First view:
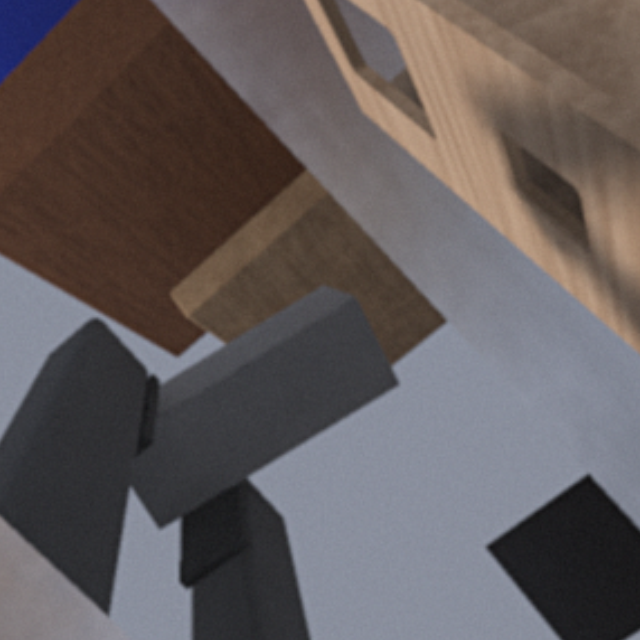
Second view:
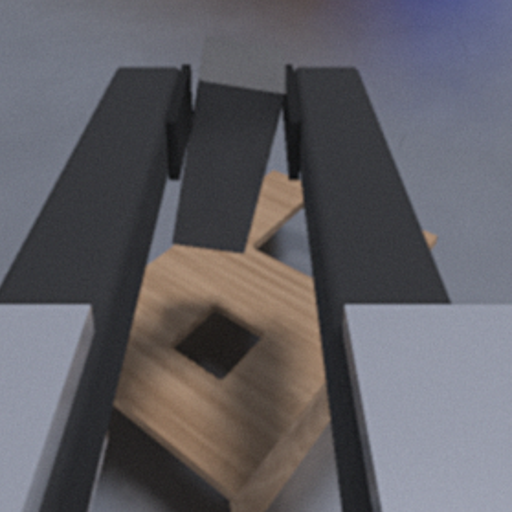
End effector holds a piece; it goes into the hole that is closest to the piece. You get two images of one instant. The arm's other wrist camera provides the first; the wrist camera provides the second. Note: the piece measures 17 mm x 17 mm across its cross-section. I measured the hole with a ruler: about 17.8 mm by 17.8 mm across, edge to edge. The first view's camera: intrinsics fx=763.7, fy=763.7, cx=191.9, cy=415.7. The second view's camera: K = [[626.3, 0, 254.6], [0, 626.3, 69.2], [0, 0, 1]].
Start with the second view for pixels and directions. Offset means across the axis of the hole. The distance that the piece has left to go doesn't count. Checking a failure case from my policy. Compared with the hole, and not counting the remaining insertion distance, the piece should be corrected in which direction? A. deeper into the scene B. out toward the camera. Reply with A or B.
B
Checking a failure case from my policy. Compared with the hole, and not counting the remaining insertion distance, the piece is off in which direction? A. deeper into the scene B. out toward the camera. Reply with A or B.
A
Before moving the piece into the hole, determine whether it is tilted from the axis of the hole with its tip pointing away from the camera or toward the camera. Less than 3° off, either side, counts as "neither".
away
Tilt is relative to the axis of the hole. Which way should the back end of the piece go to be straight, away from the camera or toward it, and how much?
Away from the camera, 10 degrees.
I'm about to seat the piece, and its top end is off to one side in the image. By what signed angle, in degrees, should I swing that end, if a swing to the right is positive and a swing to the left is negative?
-11°
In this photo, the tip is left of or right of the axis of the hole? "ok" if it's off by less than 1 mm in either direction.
ok
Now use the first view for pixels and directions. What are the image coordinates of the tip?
(359, 333)
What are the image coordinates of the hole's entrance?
(542, 191)
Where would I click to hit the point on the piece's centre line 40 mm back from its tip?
(158, 455)
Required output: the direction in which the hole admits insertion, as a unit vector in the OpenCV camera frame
[0.75, -0.63, -0.22]
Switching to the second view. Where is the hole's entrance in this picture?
(217, 338)
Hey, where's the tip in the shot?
(211, 221)
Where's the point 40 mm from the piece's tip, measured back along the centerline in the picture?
(239, 86)
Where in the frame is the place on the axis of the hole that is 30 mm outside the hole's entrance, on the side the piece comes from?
(211, 245)
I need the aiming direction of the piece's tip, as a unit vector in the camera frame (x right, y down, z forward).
[-0.18, 0.83, 0.53]
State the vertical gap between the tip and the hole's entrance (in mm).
35.1 mm
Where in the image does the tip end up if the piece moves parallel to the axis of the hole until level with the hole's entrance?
(218, 330)
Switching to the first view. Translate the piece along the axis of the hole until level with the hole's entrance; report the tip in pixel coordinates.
(535, 189)
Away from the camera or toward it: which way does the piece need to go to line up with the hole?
toward
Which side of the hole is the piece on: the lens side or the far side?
the far side
